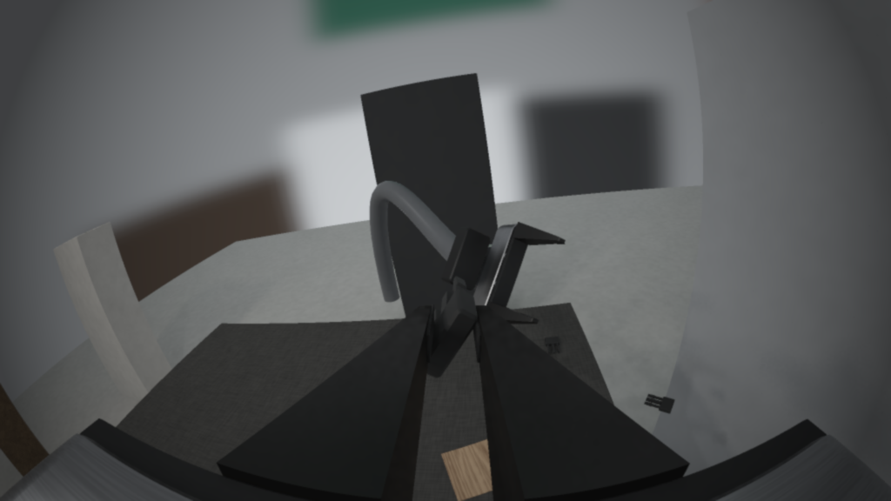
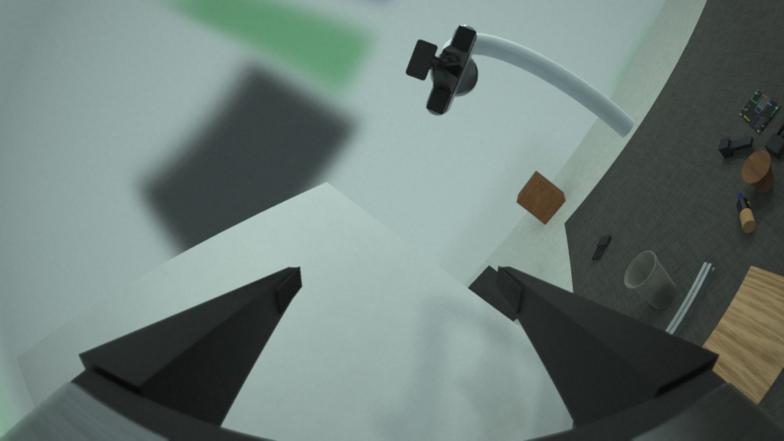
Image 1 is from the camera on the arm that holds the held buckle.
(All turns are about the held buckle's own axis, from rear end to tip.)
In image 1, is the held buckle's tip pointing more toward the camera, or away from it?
Away
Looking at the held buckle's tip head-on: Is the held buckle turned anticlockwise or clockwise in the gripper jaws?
Anticlockwise
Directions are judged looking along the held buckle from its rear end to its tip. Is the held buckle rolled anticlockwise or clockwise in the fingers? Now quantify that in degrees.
Clockwise, 30 degrees
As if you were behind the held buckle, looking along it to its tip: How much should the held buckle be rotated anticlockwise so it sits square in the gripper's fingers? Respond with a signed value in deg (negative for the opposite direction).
30
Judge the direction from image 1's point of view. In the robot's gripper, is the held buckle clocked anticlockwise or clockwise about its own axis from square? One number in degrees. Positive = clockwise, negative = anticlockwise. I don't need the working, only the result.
30
